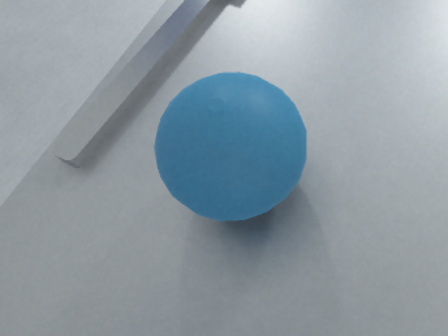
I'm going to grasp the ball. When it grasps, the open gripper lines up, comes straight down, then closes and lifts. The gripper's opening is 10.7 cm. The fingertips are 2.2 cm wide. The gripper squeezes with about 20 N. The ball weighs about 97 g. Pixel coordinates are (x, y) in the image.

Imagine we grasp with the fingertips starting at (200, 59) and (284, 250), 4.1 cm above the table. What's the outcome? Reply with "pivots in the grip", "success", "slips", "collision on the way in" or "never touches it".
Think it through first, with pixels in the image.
Way in: clear.
The fingers overlap it by 2.7 cm from their tips.
Width at the pads: 6.5 cm
Once gripped, the pads press on it about 10° from head-on.
Weight: about 97 g
Center of mass: (234, 145), 0.2 cm horizontally from the middle of where it's gripped
The pads can hold that.
Answer: success
